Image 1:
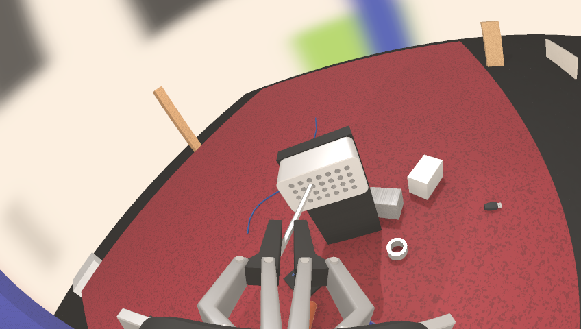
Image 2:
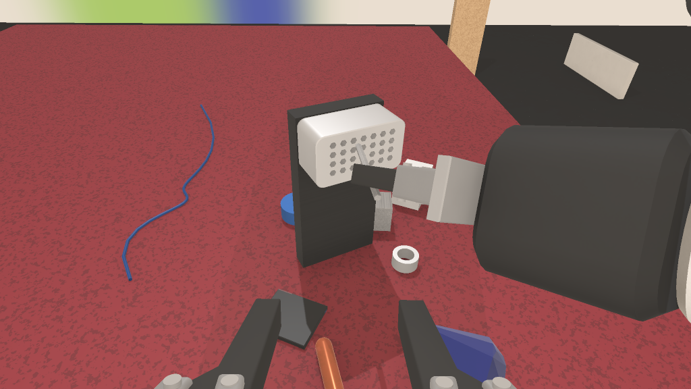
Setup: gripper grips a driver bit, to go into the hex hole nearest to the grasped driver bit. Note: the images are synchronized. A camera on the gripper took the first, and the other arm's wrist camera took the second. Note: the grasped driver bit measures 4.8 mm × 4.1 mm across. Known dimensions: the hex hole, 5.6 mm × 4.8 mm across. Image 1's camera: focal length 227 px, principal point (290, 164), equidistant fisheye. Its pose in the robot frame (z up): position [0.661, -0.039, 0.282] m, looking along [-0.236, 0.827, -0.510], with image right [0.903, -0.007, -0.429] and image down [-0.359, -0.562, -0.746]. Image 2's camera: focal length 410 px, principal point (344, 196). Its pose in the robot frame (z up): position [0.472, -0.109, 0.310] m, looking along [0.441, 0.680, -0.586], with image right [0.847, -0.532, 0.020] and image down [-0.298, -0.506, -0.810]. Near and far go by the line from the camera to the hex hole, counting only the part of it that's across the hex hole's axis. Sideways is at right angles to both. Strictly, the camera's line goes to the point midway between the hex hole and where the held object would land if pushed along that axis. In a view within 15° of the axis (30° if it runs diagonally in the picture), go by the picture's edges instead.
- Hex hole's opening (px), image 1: (309, 180)
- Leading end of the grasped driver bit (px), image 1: (310, 185)
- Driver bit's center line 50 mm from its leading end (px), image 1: (288, 233)
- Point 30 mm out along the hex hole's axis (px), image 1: (309, 205)
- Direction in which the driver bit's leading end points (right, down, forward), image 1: [0.37, -0.63, 0.68]
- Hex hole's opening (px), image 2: (353, 140)
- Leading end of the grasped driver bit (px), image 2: (358, 145)
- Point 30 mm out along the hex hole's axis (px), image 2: (374, 159)
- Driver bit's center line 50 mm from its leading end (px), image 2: (371, 181)
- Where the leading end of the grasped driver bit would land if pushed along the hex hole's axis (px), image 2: (354, 142)
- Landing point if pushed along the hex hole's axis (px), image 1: (310, 181)

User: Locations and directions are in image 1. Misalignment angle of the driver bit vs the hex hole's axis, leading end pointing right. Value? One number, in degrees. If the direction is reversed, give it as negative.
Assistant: 19

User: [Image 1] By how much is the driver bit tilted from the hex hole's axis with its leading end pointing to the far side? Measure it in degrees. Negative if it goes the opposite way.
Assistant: -6

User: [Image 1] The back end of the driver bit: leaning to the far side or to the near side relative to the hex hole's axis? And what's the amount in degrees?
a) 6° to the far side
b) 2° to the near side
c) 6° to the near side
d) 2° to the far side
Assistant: a

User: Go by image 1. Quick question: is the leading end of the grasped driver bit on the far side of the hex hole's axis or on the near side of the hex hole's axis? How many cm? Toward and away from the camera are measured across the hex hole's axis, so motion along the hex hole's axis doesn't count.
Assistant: Far side, 0.1 cm
